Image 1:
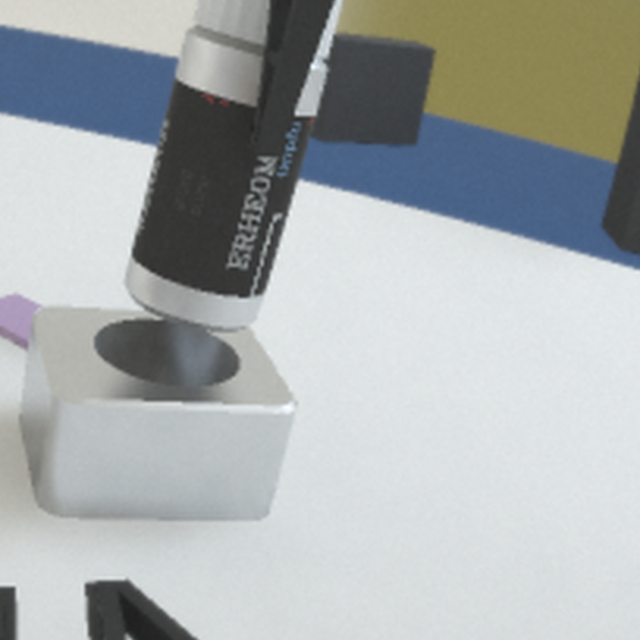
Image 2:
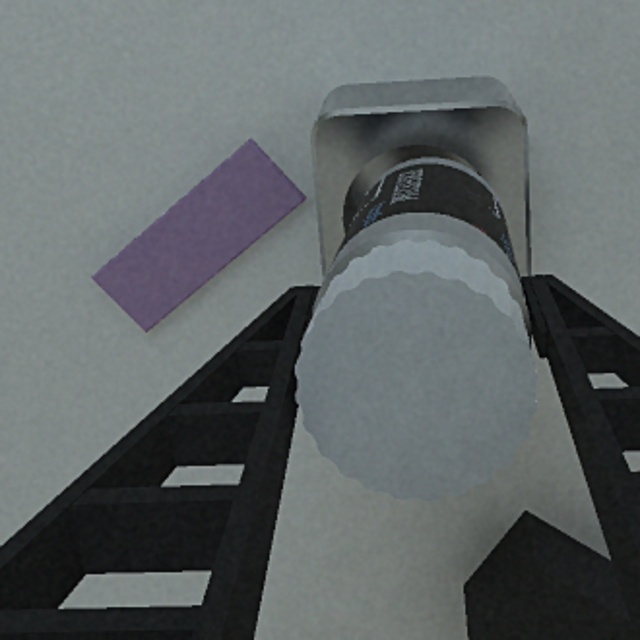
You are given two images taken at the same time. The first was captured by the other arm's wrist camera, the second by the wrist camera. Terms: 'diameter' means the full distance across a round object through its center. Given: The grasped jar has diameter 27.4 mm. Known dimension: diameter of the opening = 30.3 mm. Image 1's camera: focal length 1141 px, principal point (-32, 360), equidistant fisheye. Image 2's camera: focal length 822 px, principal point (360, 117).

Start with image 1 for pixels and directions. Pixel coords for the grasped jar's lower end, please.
(188, 307)
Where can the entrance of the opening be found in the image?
(167, 351)
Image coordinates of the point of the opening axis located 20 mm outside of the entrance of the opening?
(183, 259)
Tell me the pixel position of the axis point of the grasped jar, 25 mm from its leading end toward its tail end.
(221, 187)
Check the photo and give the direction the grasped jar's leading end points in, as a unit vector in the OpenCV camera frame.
[-0.19, 0.90, 0.39]
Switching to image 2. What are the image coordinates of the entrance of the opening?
(418, 217)
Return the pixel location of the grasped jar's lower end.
(431, 227)
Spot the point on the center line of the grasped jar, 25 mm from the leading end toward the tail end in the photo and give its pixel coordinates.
(426, 268)
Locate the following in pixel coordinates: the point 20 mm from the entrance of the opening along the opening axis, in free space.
(419, 257)
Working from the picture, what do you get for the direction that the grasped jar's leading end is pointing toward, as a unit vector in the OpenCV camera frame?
[0.11, -0.13, 0.99]
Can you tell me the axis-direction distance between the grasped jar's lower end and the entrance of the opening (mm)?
10.9
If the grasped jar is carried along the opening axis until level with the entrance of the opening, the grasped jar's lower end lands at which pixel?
(429, 207)
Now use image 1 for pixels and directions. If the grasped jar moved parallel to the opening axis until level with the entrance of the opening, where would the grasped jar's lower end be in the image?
(179, 356)
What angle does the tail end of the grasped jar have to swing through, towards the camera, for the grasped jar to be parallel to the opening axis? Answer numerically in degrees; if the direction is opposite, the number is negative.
5
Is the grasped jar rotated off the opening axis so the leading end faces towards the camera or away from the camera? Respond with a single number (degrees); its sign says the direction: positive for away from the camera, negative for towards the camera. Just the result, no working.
-5
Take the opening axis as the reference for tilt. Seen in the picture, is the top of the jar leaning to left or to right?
right
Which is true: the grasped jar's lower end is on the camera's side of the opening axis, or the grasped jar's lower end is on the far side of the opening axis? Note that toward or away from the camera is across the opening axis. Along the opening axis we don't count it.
camera's side
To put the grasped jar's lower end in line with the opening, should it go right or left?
left
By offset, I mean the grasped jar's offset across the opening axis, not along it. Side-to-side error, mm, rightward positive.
2.6 mm
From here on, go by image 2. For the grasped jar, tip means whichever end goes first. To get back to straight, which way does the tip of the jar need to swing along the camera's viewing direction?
Toward the camera
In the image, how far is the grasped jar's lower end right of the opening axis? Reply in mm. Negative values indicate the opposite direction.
2.4
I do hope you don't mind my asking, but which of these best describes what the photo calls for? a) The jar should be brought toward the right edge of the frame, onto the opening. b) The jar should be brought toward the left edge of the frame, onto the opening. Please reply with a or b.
b
